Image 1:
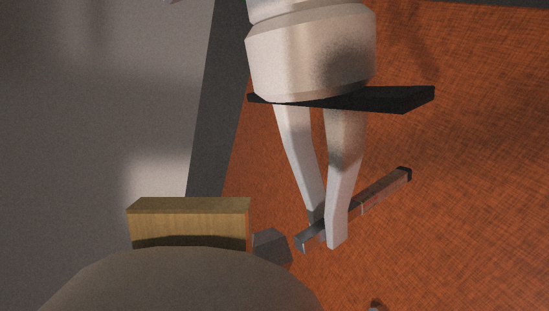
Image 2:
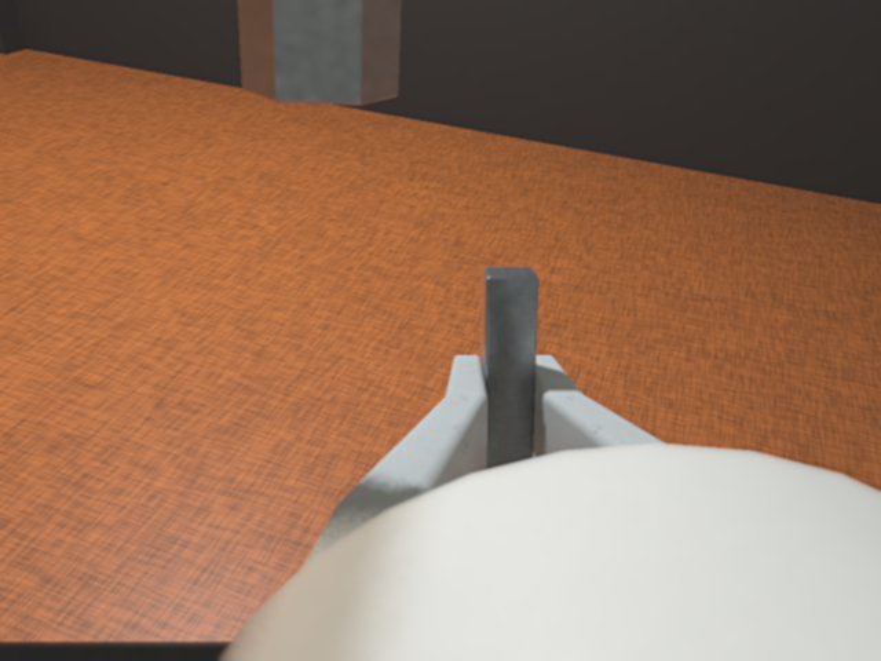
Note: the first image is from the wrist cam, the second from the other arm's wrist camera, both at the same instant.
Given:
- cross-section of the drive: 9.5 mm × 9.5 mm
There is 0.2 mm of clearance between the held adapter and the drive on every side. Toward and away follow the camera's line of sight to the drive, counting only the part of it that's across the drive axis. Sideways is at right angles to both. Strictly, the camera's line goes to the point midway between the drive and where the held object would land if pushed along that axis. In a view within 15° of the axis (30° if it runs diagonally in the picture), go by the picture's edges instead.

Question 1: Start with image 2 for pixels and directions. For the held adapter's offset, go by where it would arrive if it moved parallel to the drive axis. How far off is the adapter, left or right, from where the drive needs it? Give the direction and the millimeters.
28.7 mm left
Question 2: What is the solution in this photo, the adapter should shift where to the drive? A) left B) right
B
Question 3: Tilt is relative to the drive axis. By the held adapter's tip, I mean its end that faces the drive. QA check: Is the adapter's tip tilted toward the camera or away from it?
The tip is tilted 11° away from the camera.
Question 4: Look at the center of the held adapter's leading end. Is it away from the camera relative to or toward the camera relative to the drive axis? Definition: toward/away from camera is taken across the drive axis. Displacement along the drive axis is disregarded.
toward
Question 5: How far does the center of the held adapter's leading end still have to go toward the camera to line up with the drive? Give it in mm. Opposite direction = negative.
-34.8
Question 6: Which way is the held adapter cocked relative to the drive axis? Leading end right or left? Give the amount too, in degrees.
3° left
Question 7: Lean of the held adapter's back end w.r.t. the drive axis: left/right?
right
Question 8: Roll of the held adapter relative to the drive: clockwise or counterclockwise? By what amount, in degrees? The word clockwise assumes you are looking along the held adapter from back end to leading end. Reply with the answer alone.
24° clockwise
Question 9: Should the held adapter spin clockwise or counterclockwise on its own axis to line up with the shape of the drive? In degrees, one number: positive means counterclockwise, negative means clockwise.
24
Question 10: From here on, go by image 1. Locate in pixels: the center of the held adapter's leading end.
[280, 249]
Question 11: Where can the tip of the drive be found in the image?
[298, 245]
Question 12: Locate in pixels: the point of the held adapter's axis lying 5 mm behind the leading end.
[270, 253]
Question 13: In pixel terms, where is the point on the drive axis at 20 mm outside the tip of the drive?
[273, 263]
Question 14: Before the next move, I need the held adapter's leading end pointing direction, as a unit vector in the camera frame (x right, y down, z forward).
[0.85, -0.14, 0.51]
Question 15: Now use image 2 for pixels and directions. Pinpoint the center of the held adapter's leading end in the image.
[321, 93]
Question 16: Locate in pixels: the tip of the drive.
[510, 270]
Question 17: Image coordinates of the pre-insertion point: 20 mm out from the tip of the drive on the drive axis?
[513, 159]
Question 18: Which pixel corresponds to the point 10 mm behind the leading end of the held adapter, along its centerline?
[320, 9]
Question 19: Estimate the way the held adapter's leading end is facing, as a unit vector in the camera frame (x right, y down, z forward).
[-0.06, 0.90, 0.43]
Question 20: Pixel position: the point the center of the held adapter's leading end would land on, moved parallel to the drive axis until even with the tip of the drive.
[329, 314]
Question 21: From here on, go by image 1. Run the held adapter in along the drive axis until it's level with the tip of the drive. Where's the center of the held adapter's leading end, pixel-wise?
[327, 218]
